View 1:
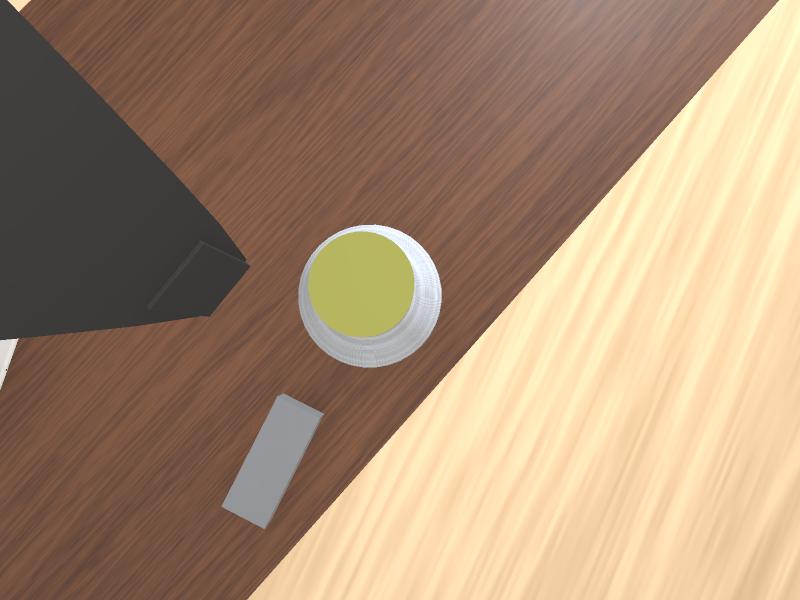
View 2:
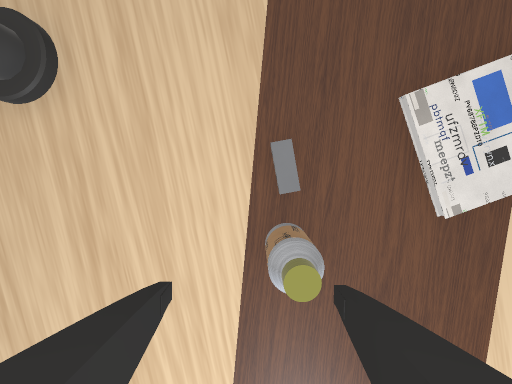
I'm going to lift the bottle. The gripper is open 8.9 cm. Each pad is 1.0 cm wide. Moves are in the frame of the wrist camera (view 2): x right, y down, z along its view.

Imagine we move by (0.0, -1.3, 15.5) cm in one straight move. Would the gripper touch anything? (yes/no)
yes

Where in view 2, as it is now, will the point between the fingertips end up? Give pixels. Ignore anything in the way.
(254, 230)

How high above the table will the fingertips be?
0.7 cm

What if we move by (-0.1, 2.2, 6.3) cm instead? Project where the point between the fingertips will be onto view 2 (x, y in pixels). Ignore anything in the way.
(253, 292)

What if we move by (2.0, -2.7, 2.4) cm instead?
(285, 236)

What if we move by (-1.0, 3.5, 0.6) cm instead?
(235, 349)

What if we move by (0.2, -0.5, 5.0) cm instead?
(255, 261)

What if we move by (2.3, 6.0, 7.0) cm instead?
(283, 337)

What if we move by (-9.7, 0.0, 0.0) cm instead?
(76, 292)

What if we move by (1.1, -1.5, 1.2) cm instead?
(271, 259)

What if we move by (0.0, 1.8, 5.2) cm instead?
(253, 292)
